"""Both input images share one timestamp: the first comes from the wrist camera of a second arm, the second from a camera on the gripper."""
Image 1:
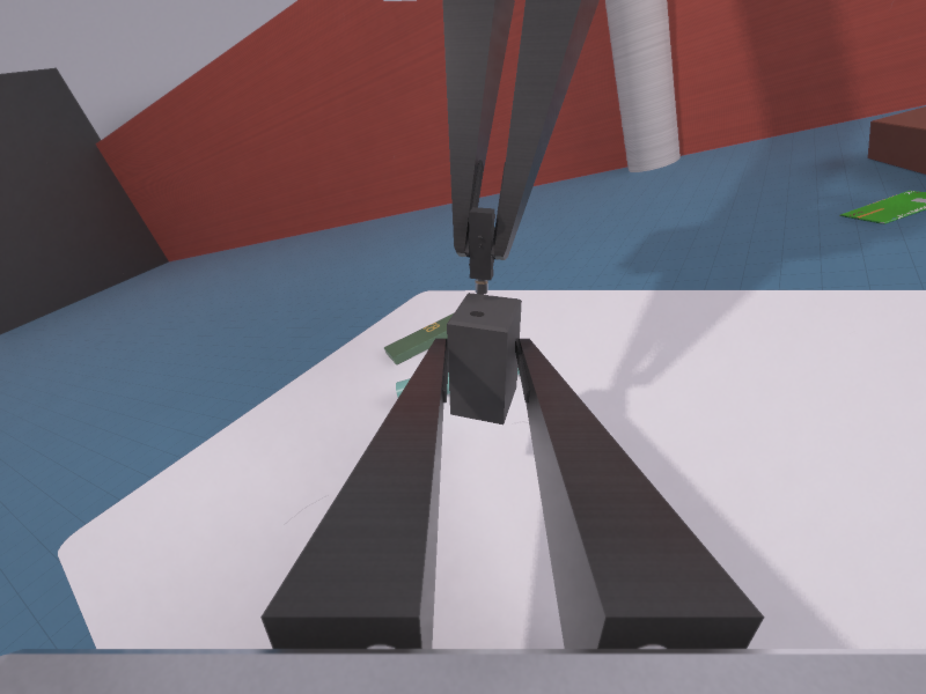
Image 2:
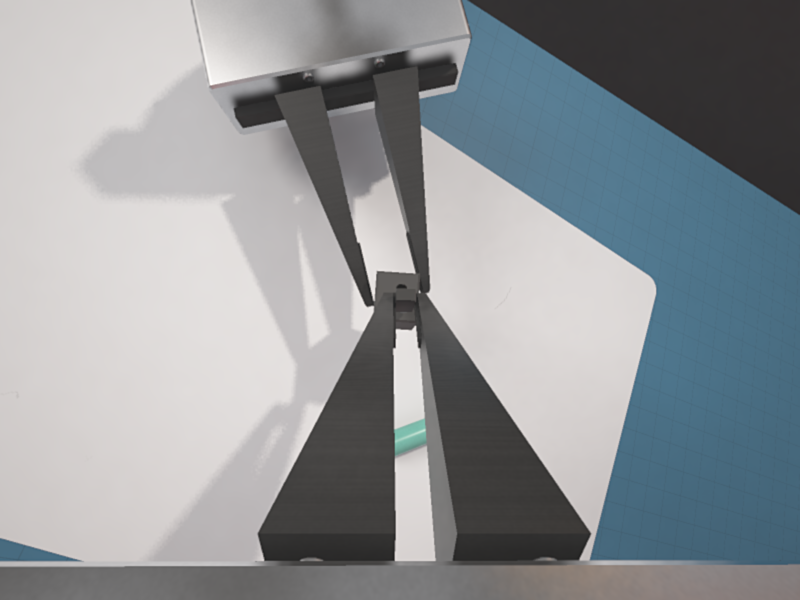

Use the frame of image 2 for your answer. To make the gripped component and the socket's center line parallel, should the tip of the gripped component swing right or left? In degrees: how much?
Left, 0.7°
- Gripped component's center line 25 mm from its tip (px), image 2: [405, 296]
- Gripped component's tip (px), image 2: [403, 309]
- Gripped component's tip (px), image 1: [481, 292]
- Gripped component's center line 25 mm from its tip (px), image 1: [482, 221]
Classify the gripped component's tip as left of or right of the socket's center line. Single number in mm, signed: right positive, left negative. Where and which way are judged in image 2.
+0.7
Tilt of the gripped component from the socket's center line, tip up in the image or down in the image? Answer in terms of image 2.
Down
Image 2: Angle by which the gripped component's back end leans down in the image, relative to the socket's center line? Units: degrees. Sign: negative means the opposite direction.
-3.2
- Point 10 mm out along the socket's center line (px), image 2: [402, 283]
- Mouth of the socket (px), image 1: [477, 313]
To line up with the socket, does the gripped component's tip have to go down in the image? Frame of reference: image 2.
No
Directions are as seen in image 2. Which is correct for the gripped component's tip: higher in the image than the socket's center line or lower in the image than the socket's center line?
Lower
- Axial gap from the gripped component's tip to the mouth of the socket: 3.0 mm
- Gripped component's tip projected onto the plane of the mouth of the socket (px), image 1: [481, 300]
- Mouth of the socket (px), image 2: [401, 288]
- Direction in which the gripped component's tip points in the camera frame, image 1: [0.02, 0.81, 0.59]
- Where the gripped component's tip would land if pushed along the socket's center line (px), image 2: [403, 310]
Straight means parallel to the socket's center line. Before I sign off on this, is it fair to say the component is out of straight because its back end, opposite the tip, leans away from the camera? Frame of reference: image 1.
No
